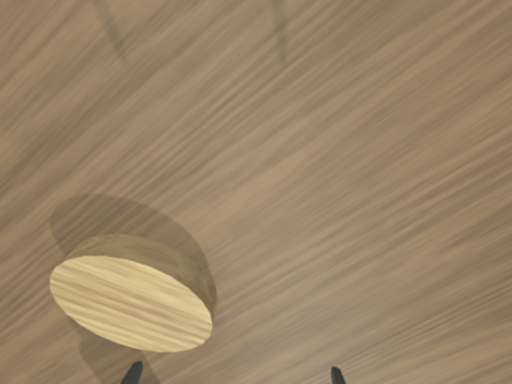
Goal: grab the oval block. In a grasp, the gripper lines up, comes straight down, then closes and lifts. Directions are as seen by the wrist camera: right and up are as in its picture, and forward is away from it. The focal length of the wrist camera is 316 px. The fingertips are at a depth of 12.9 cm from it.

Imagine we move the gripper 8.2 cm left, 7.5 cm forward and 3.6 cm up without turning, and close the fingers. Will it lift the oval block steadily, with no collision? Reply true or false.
false

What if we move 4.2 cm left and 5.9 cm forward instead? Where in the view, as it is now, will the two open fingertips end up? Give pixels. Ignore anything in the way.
(106, 310) and (235, 313)

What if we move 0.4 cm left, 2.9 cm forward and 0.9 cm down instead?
(154, 350) and (308, 354)

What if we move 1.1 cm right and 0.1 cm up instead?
(169, 362) and (357, 367)

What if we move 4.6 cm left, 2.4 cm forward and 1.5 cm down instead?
(65, 367) and (223, 372)

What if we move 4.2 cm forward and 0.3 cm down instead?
(170, 327) and (312, 330)
